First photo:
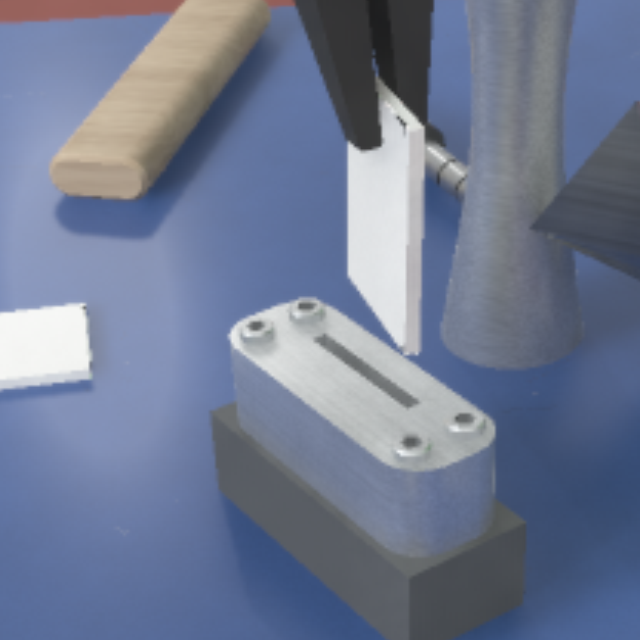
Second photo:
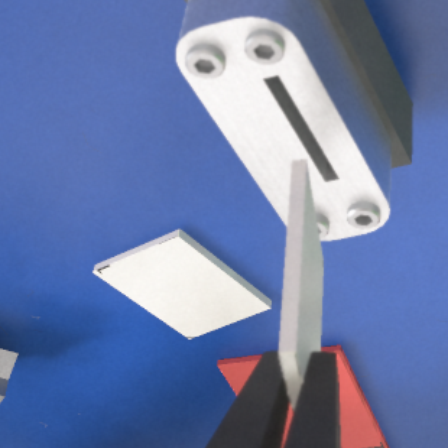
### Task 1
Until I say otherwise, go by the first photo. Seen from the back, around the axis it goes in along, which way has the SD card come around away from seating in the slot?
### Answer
Clockwise
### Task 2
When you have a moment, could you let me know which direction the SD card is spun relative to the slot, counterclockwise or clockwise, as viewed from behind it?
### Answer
Clockwise
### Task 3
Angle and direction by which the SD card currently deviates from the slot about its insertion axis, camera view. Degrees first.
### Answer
16.2° clockwise
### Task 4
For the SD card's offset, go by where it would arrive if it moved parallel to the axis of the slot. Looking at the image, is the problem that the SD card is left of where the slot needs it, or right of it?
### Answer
It's right of it.
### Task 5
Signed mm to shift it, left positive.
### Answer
2.8 mm
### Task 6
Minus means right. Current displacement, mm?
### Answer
-2.8 mm
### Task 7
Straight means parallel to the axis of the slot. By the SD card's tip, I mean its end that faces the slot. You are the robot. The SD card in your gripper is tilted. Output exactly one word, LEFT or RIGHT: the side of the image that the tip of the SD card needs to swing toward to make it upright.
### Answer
RIGHT
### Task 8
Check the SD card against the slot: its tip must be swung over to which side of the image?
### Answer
Right
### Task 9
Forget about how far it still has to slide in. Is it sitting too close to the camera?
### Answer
Yes
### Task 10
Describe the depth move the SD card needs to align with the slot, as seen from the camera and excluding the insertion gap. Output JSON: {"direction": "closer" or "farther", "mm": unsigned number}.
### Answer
{"direction": "farther", "mm": 4.5}
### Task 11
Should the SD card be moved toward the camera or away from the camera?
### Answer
away from the camera
